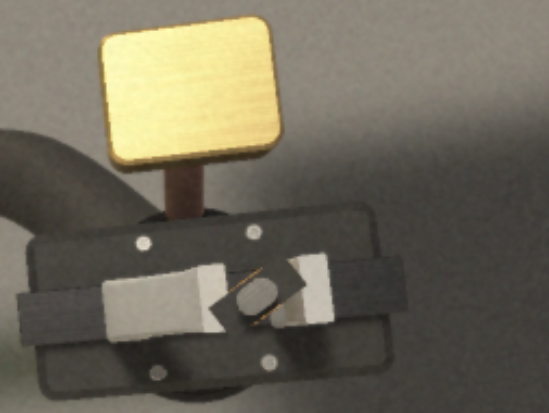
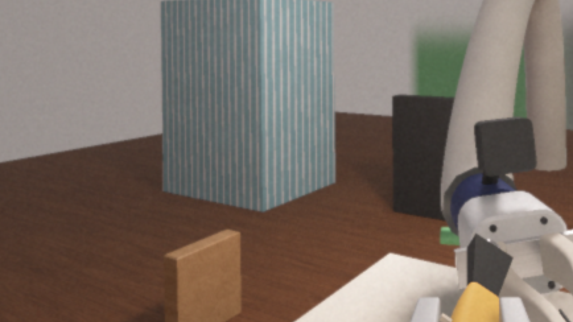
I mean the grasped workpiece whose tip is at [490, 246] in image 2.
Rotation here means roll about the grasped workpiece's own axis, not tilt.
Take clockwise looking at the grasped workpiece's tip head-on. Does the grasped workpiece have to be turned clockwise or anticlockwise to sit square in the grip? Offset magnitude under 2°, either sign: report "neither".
clockwise
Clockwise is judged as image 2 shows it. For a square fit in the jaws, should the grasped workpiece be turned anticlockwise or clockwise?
anticlockwise
